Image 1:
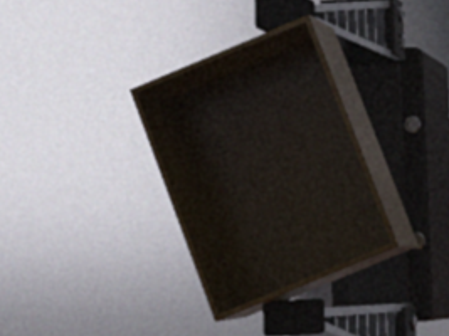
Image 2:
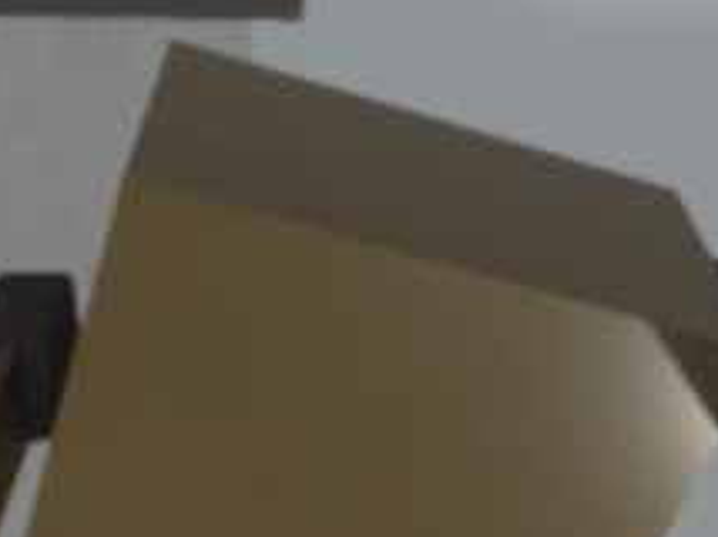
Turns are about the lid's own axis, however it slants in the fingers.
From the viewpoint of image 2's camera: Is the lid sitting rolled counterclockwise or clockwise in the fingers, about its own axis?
clockwise
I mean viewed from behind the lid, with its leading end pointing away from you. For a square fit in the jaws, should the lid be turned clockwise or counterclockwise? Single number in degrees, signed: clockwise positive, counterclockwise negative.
-19
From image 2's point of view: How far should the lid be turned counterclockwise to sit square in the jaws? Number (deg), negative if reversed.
19
